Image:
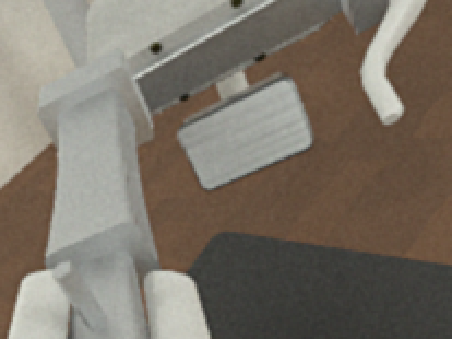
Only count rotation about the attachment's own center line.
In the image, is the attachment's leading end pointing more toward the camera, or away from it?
Away
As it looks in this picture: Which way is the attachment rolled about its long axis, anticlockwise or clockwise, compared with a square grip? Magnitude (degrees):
26° anticlockwise
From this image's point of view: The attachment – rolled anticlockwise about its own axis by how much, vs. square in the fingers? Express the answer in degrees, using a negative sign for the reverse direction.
26
